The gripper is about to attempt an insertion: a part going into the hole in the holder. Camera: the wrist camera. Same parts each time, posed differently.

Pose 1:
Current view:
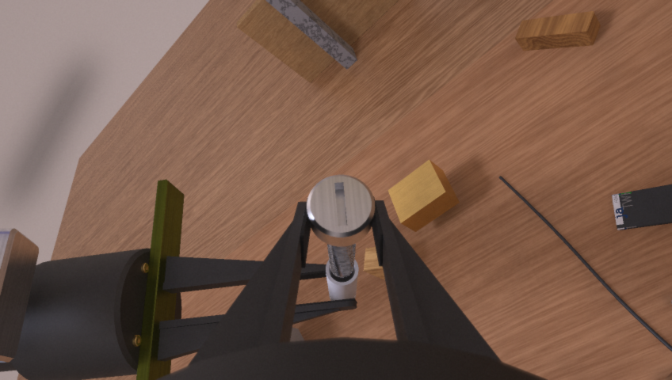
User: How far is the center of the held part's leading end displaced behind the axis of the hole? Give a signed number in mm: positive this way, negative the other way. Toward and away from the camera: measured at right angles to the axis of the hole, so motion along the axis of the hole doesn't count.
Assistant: 0.0
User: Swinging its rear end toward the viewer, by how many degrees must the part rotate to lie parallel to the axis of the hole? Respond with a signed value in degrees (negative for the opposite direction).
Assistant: 0
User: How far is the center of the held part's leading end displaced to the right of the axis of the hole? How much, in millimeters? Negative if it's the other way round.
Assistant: 0.0

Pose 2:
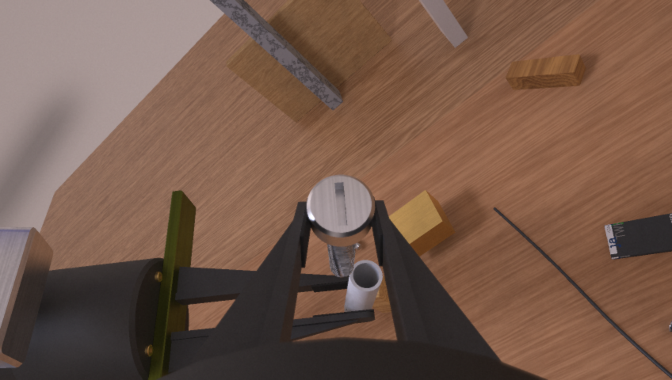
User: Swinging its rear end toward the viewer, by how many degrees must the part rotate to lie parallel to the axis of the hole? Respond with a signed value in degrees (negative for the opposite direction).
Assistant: -6
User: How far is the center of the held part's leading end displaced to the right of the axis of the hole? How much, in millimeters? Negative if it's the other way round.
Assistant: -10.4

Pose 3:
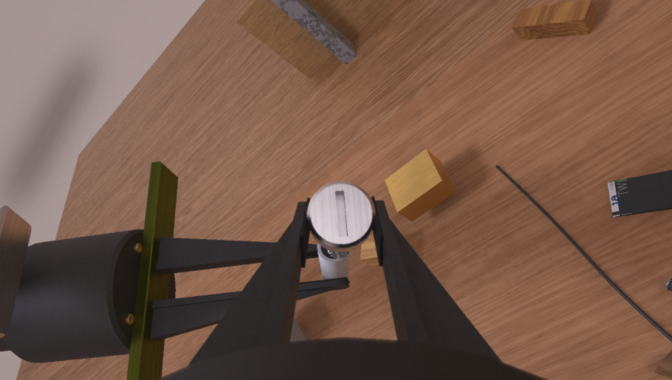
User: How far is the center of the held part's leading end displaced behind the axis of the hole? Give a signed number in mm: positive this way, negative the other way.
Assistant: -0.8
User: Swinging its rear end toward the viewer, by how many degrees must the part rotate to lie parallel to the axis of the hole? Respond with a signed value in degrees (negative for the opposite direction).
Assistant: -9
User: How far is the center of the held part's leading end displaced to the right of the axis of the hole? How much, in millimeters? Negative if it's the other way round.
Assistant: +2.1

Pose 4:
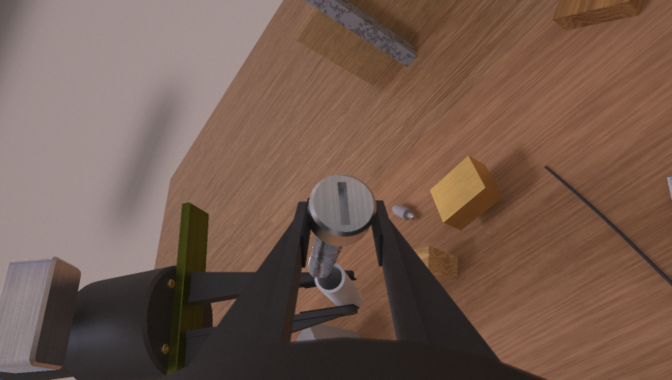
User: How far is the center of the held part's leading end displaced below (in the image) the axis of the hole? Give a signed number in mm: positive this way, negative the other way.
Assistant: +0.3
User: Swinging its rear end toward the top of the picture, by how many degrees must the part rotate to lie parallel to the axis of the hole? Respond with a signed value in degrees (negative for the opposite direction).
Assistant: -1
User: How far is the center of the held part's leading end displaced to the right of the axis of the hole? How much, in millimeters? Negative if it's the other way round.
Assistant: -0.1

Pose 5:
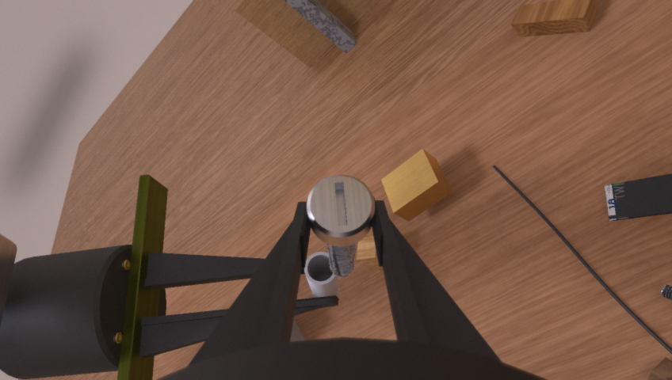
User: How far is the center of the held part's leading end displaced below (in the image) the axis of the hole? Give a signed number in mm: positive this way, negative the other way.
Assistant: -0.2
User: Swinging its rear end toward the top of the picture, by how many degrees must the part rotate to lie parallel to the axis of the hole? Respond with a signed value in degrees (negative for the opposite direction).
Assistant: -2
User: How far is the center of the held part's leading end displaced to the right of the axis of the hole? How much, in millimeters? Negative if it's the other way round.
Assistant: +8.7

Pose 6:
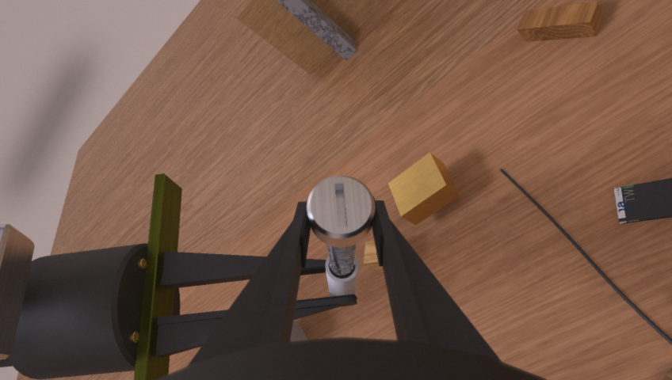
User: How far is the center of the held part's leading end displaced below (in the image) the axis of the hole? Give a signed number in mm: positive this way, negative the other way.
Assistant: -0.2
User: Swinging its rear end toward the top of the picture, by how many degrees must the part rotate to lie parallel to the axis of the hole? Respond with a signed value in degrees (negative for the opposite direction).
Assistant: 0
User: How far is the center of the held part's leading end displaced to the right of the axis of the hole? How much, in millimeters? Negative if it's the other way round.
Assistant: 0.0
